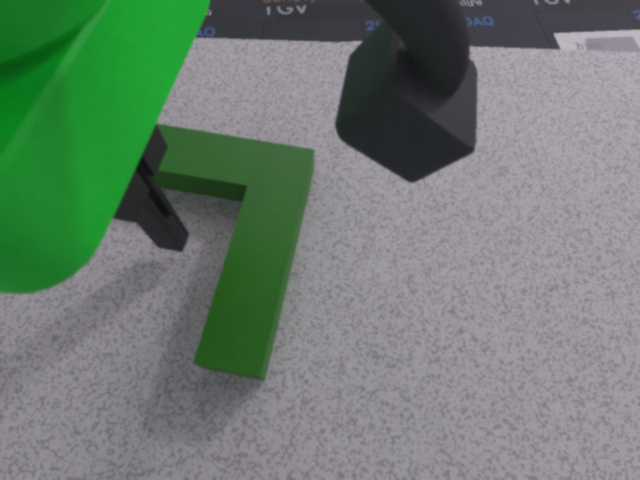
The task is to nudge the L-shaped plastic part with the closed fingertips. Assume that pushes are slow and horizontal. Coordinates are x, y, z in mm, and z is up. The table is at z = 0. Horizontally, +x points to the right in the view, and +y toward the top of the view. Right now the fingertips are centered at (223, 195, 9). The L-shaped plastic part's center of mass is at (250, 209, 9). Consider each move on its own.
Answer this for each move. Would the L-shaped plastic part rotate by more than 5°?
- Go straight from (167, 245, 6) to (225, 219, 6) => No
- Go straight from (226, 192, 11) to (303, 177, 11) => Yes
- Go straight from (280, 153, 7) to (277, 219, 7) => No
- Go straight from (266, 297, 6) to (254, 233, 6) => No
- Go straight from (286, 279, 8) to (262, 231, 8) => No
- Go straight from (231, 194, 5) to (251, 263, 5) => Yes
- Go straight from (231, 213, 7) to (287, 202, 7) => No
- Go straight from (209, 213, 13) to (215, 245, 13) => Yes
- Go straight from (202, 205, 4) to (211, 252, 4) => Yes
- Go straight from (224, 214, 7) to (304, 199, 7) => No
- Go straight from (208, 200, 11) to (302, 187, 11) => Yes
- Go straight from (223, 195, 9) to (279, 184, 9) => Yes
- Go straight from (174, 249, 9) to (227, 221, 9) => No
